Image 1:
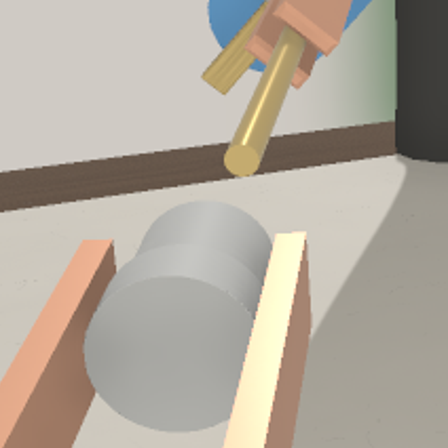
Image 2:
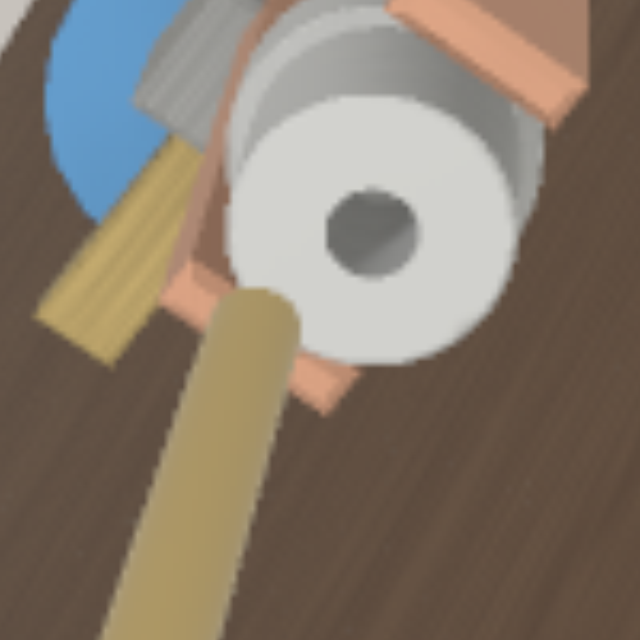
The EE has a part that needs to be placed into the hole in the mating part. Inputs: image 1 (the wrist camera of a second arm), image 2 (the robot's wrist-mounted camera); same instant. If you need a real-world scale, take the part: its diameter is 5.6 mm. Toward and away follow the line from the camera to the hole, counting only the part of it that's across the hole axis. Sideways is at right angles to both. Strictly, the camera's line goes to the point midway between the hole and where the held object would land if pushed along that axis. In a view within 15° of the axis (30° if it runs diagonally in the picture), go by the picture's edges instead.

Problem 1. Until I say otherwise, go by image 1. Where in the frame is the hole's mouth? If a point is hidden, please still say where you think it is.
[208, 260]

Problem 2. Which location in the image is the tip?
[241, 160]

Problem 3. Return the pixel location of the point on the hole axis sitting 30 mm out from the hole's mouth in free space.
[239, 172]

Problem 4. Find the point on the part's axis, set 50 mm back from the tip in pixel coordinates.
[286, 55]

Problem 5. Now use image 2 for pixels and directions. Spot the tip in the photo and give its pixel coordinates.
[254, 330]

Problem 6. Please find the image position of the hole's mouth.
[372, 233]

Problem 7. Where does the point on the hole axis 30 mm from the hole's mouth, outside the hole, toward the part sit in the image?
[342, 410]

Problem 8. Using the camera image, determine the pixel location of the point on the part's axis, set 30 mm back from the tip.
[186, 554]

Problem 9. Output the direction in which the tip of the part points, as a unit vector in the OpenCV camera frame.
[-0.07, -0.28, 0.96]

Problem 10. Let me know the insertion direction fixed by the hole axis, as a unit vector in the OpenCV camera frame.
[-0.10, -0.26, 0.96]

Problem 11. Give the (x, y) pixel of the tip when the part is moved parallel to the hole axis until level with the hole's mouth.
[283, 208]

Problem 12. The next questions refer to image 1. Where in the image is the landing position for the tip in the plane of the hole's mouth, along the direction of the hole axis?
[219, 223]

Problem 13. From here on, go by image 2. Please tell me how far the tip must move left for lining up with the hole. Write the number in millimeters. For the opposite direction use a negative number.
-6

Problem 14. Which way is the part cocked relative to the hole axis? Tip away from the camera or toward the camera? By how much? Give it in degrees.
toward, 2°

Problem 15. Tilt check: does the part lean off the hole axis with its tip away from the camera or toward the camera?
toward

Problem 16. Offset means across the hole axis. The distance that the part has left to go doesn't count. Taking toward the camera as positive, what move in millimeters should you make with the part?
-1 mm

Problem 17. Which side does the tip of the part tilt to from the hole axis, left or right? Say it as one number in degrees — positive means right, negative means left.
1

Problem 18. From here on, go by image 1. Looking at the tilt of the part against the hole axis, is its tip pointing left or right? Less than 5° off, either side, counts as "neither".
neither

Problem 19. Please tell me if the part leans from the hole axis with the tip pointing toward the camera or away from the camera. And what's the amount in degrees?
away, 1°
